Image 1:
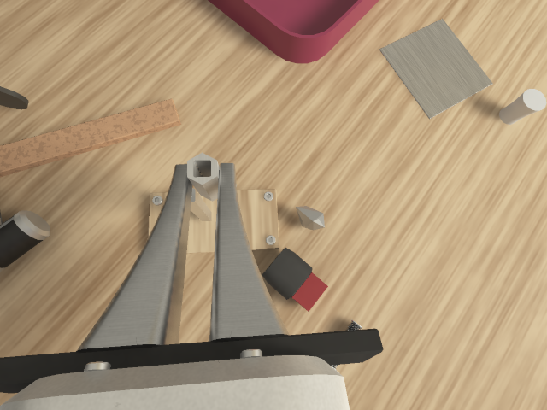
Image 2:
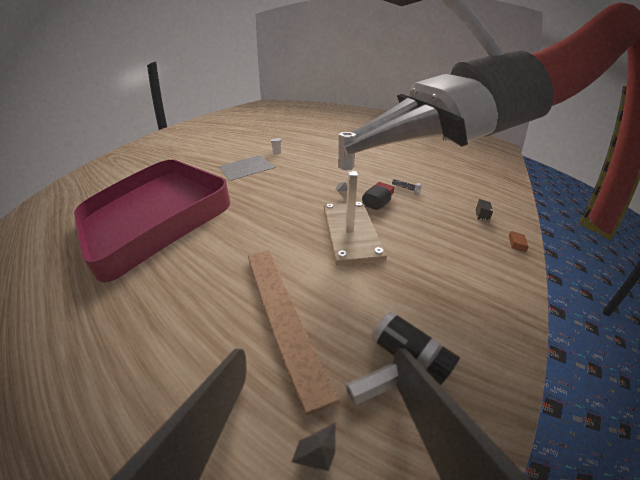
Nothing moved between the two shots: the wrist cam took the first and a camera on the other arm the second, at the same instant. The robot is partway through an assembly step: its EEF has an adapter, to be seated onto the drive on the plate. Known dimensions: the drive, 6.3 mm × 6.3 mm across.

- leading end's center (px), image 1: [212, 188]
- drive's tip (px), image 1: [188, 195]
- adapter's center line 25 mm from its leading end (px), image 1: [203, 170]
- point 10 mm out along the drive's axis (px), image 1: [183, 189]
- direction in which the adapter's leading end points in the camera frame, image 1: [-0.08, 0.21, 0.98]
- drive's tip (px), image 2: [352, 173]
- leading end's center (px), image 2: [346, 167]
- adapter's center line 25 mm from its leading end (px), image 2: [347, 137]
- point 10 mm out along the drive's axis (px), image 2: [353, 161]
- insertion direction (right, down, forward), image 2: [0.01, 0.78, 0.62]
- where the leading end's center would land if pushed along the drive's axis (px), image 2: [346, 167]
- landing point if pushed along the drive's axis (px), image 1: [212, 188]
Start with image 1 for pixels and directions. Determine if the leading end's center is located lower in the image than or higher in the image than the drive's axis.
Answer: higher
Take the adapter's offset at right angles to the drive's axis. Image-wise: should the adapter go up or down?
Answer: Down
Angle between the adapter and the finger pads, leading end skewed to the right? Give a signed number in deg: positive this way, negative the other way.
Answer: 0
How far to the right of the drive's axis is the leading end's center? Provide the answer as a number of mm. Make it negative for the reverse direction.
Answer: 11.1
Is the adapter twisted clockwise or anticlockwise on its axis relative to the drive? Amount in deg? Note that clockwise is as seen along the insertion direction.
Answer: 0 deg
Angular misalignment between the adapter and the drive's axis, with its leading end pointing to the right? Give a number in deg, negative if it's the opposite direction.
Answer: 0
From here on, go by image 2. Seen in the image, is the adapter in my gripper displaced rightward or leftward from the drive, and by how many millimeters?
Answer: Leftward, 5.3 mm
